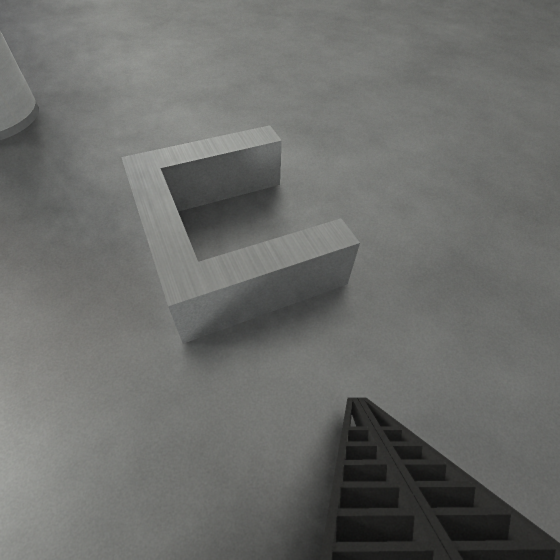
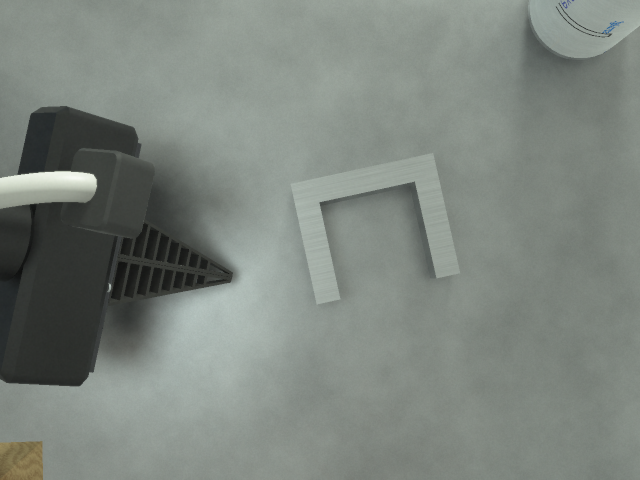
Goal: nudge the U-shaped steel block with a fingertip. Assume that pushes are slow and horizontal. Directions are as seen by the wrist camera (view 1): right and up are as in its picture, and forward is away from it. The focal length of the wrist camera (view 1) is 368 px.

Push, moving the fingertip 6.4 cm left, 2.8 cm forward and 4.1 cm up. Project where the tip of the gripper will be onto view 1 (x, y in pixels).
(190, 283)

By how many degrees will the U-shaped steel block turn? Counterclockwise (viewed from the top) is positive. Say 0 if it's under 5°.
-13
